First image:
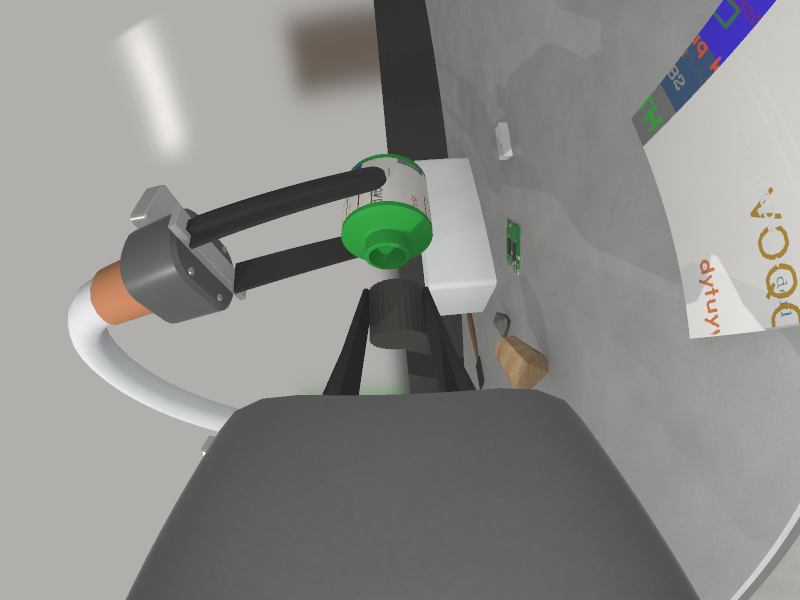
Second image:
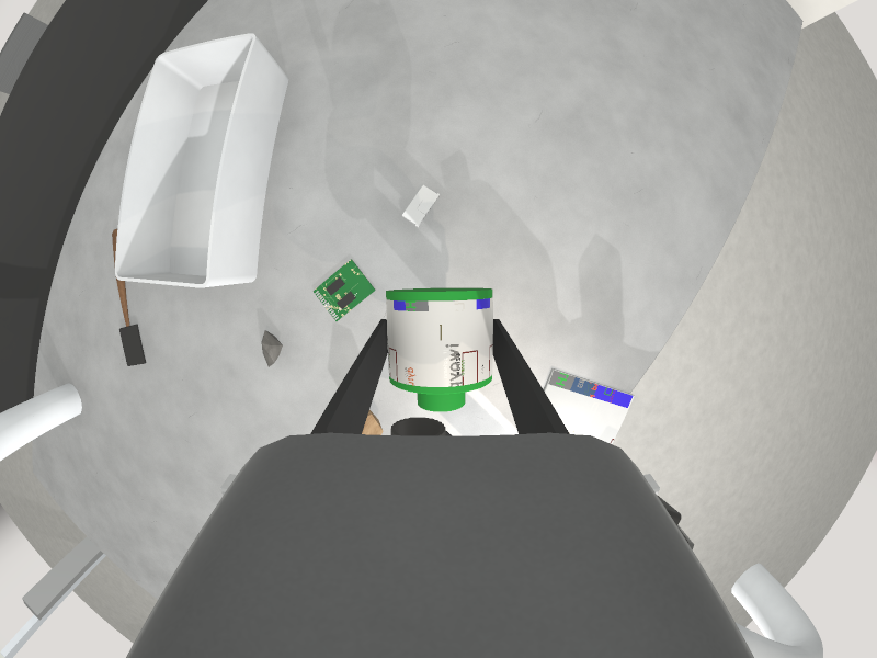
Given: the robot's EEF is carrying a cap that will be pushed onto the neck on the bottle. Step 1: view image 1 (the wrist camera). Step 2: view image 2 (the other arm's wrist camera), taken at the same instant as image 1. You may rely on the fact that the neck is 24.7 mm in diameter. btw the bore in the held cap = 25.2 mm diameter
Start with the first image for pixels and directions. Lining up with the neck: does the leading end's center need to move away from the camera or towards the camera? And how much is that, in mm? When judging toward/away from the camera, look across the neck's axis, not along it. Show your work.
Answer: The first image: leading end at (395, 292), neck at (387, 257)
The second image: leading end at (418, 427), neck at (441, 403)
Let g be the gap along the axis, d the offset away from the first image's camera, and s the offset to the right in the first image
s ≈ 3.9 mm
In the first image it looks 19.1 mm out along the axis: 0.81 g + 0.59 d - 0.01 s = 19.1
In the second image it looks -12.7 mm across the axis (right is positive): -0.99 d - 0.11 s = -12.7
Solving: g = 14.6 mm, d = 12.4 mm
=> 12.4 mm towards
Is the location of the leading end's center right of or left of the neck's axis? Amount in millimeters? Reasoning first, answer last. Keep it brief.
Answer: Leading end at (395, 292), neck at (387, 257)
Gap along the axis ≈ 14.7 mm
Pushed straight on, it lands at (394, 269)
Its miss has a component of 7.0 px right
Scale that way ≈ 1.78 px/mm
Offset = 7.0 / 1.78 = 3.9 mm
=> 3.9 mm right
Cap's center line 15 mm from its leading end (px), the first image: (396, 316)
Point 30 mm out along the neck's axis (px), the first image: (388, 306)
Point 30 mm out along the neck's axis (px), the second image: (442, 454)
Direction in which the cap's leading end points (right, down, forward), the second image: [0.01, -0.99, -0.16]
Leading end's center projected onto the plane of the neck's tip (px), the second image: (417, 402)
